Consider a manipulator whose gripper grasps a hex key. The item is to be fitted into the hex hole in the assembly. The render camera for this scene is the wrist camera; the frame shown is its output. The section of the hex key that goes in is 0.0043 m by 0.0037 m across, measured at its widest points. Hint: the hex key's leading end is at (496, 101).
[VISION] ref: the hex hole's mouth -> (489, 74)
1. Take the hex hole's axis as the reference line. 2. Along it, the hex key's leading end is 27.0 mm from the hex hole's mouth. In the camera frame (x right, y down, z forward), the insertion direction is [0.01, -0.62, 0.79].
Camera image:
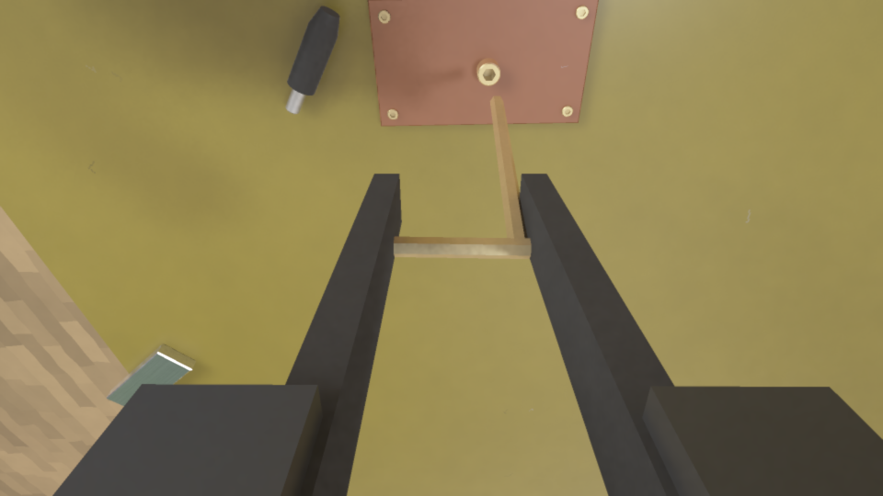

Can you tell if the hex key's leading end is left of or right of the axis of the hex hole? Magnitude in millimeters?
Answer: 0 mm
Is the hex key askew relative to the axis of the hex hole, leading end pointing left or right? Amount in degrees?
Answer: 2 degrees right
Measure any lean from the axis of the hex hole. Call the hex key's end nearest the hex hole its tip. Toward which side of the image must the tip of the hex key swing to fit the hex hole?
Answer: Left
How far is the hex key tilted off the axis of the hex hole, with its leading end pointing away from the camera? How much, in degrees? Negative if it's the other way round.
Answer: -2
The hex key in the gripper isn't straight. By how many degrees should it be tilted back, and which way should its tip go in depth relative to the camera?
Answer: 2°, tip away from the camera
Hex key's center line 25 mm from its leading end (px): (502, 138)
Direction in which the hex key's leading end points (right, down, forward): [0.03, -0.65, 0.76]
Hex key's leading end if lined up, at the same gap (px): (495, 102)
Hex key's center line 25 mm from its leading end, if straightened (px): (504, 134)
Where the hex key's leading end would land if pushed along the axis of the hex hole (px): (490, 73)
